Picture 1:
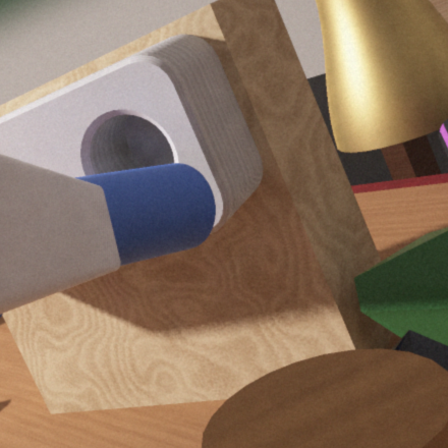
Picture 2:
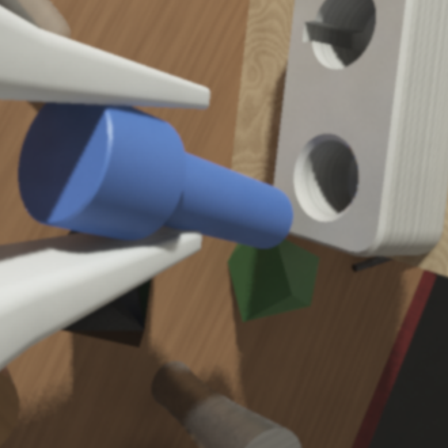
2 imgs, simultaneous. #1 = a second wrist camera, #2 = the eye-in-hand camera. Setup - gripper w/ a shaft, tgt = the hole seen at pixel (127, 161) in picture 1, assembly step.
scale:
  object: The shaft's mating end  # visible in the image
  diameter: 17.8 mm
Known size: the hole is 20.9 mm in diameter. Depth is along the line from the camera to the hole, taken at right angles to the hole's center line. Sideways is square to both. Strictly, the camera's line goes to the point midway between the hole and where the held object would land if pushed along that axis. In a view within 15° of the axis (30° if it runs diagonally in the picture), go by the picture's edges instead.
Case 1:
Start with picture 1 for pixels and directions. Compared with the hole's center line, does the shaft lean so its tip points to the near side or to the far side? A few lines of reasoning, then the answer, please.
Tip at (180, 206)
10 mm back along its center line: (146, 212)
If it were straight, that would be at (159, 225)
The difference has a component of 4.4 px to the far side
At about 4.29 px/mm, that's 4.4 / 4.29 = 1.0 mm
Its back end leans asin(1.0 / 10) = 6° that way, so its tip points to the near side
So: near side

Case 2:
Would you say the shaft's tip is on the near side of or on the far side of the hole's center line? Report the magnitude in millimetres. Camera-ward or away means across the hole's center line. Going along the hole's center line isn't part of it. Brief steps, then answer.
Picture 1: tip at (180, 206), hole at (127, 161)
Picture 2: tip at (264, 217), hole at (324, 177)
Let g be the gap along the axis, d the offset away from picture 1's camera, and s the offset downward in picture 1
s ≈ 14.4 mm
In picture 1 it looks -3.1 mm out along the axis: 0.54 g + 0.84 d - 0.07 s = -3.1
In picture 2 it looks 12.3 mm across the axis (down is positive): -0.97 d + 0.23 s = 12.3
Solving: g = 10.5 mm, d = -9.3 mm
So: near side, 9.3 mm

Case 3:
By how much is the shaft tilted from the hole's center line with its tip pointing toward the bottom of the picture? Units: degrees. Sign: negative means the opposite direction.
20

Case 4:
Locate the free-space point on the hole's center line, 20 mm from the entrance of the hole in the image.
(84, 193)

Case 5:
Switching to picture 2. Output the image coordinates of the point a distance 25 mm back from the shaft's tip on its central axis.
(213, 201)

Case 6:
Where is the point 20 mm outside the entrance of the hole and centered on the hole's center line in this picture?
(267, 173)

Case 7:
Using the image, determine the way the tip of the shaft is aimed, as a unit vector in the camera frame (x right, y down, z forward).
[0.66, 0.25, 0.71]

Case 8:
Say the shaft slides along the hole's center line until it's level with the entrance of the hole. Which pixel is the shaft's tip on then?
(292, 217)

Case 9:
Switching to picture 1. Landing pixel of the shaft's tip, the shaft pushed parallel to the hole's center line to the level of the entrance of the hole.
(198, 188)
